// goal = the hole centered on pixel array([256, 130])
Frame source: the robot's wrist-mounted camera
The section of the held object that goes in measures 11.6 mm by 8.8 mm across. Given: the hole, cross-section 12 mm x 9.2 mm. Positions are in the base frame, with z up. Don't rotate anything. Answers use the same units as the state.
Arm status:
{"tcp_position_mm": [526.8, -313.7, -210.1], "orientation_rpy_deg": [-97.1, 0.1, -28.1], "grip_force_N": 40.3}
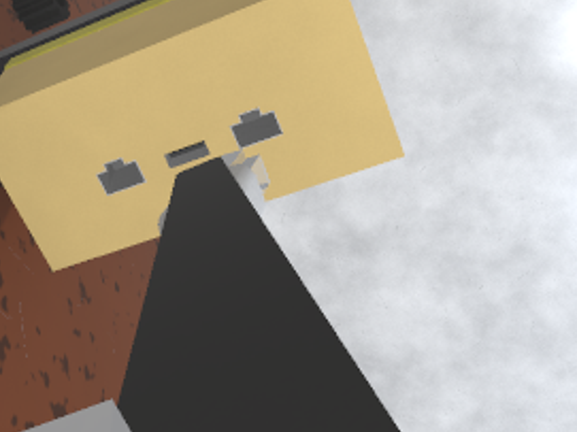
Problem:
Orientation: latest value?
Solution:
[-97.1, 0.1, -28.1]

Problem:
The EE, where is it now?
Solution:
[526.8, -313.7, -210.1]
